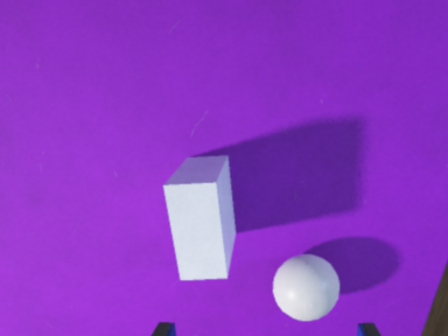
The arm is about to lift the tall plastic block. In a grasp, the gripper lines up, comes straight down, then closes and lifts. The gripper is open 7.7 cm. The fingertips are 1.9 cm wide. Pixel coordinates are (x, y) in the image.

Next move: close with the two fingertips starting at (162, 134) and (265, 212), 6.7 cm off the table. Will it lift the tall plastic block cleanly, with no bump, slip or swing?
No.
